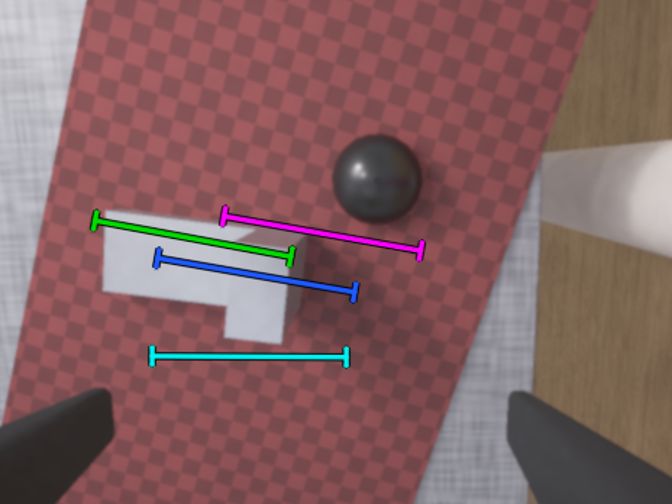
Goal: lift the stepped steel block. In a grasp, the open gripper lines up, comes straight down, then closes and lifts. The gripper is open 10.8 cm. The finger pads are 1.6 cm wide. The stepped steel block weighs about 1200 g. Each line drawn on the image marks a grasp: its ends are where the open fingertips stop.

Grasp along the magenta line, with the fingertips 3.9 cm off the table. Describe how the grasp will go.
A finger catches its edge, and pushes it aside.
